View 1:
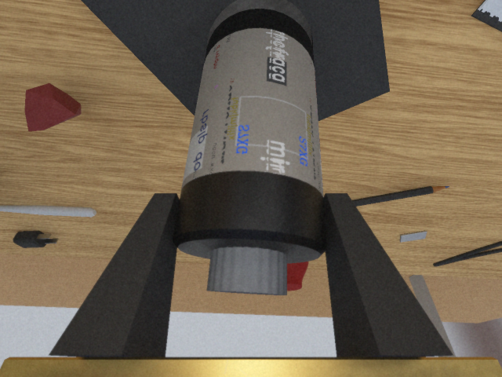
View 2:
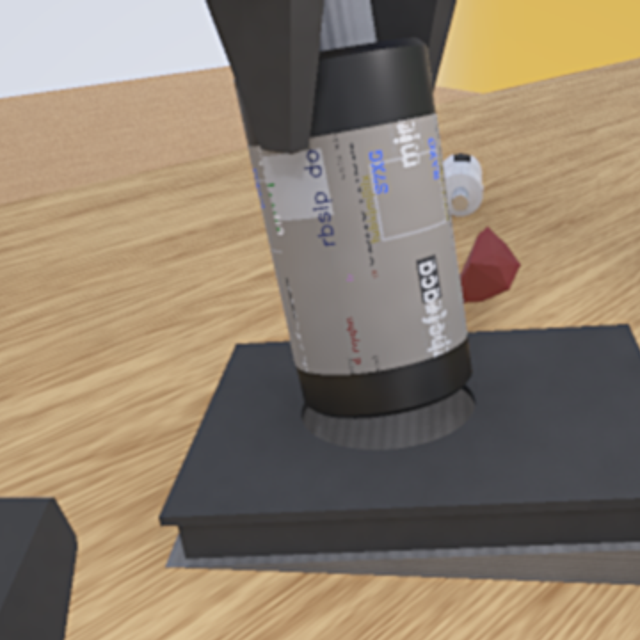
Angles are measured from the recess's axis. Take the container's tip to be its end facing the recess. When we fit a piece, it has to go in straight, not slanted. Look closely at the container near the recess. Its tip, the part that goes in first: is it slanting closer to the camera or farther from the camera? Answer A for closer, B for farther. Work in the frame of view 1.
A

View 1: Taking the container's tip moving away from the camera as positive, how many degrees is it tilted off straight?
-9°

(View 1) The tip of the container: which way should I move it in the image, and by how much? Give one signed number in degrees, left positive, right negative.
6°

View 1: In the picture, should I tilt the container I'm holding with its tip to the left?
Yes
